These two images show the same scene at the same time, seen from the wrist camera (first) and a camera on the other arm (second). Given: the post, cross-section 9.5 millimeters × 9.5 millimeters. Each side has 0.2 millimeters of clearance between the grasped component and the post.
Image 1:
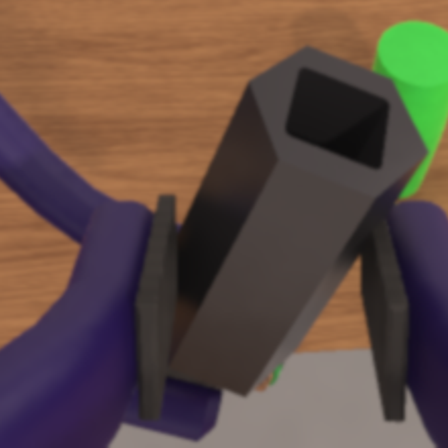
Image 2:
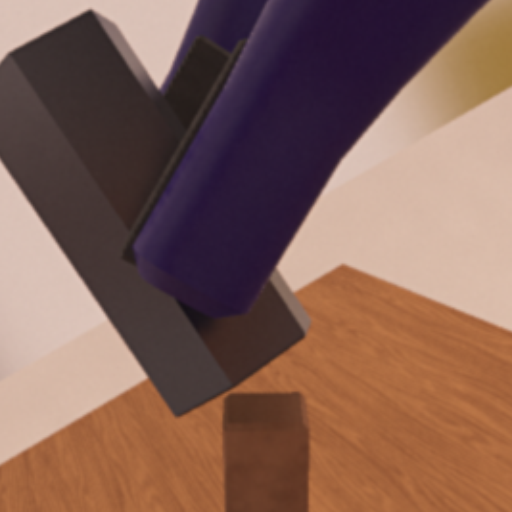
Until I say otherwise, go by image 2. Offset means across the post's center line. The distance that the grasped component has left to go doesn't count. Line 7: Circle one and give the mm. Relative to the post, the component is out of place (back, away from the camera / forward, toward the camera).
Forward, toward the camera, 2.0 mm
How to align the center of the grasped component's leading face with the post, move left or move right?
right
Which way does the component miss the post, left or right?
left
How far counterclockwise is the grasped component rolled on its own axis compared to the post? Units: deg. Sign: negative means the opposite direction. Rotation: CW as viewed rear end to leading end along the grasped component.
-4
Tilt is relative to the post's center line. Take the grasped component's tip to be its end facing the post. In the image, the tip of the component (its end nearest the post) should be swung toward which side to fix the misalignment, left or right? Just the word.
left
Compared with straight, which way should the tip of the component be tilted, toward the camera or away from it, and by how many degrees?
Away from the camera, 16°
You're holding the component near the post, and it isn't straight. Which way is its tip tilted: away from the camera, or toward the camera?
toward
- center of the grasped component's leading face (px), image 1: (222, 322)
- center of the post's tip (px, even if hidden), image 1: (236, 343)
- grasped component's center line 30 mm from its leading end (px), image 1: (308, 171)
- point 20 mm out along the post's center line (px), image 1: (227, 343)
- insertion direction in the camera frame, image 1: [0.06, 0.36, 0.93]
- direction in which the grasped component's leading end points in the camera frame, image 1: [-0.30, 0.74, 0.61]
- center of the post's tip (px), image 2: (265, 406)
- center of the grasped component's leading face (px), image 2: (246, 369)
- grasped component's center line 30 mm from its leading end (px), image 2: (89, 135)
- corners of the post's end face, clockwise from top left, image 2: (229, 393), (299, 391), (303, 421), (228, 423)
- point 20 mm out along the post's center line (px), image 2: (263, 232)
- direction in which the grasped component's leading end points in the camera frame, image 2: [0.55, 0.83, 0.09]
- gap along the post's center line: 5.4 mm
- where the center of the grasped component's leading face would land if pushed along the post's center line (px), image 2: (247, 414)
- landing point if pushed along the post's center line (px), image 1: (225, 323)
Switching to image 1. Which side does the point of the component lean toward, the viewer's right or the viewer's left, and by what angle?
The viewer's left, 20°
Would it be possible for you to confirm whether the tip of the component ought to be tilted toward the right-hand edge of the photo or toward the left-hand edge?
It ought to be tilted toward the right-hand edge.
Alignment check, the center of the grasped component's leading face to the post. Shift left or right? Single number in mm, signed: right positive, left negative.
+1.5
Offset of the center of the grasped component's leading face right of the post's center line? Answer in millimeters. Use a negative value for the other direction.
-1.5
